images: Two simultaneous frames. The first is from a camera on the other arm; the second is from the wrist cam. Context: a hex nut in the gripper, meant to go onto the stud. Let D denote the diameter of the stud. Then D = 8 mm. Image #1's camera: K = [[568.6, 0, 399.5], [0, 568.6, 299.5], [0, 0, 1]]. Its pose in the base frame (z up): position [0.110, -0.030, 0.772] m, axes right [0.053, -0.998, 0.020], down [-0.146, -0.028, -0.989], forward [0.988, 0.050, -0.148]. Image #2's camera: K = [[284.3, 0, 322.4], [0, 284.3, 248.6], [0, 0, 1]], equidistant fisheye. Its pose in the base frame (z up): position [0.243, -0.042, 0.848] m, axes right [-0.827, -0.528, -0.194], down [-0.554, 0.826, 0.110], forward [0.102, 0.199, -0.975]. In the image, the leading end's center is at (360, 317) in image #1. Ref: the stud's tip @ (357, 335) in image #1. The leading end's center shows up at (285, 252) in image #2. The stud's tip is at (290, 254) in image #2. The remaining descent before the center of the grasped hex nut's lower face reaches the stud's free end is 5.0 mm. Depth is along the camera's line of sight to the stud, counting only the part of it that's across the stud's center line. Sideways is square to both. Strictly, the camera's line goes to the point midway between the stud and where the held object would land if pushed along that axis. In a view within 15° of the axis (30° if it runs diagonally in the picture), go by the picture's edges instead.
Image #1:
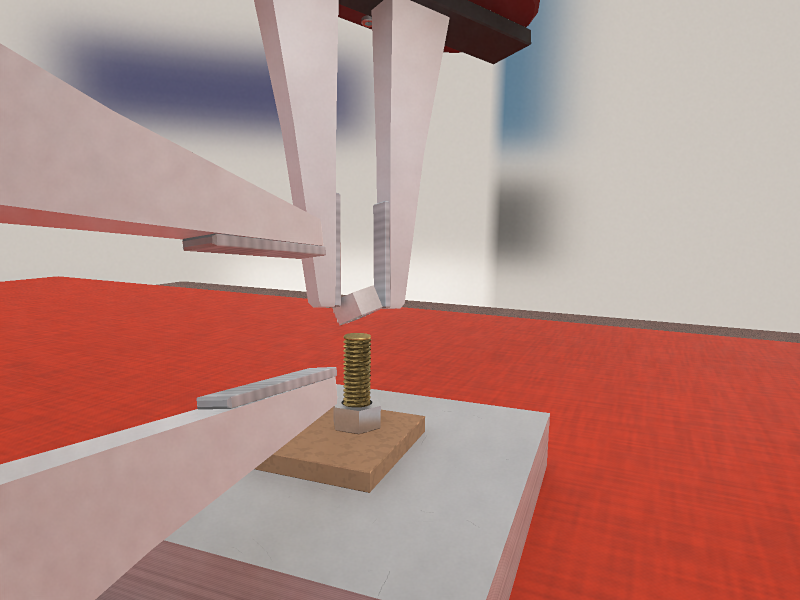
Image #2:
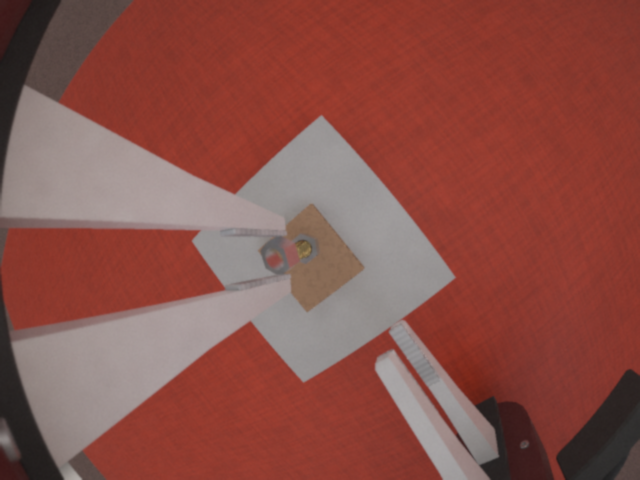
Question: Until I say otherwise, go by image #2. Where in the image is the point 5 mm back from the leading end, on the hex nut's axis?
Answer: (277, 257)
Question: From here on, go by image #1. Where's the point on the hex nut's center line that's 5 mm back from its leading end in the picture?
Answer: (354, 300)
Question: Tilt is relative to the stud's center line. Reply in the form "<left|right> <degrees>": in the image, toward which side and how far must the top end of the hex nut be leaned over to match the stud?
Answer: right 23
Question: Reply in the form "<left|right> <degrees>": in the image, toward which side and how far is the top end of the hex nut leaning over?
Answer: left 23
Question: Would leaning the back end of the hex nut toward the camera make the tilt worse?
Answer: No
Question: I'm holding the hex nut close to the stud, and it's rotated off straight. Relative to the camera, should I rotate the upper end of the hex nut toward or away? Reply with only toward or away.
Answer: toward
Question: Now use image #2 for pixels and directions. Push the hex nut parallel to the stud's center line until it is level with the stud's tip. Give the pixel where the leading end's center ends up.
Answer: (289, 251)
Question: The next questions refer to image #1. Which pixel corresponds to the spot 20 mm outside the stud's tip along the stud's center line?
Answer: (358, 264)
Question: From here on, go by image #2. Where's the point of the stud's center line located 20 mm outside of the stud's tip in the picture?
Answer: (273, 261)
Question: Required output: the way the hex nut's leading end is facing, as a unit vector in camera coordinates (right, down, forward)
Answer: [0.52, -0.36, 0.78]
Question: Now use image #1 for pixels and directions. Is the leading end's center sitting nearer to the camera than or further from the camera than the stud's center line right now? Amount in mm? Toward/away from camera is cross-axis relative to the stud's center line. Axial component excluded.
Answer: Further, 1 mm
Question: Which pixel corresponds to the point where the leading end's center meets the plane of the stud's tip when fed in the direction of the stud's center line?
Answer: (360, 334)
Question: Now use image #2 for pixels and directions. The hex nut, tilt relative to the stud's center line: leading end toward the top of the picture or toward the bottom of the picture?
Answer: Up
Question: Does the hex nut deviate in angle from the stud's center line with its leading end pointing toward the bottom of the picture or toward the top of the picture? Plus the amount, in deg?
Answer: Up, 7 degrees
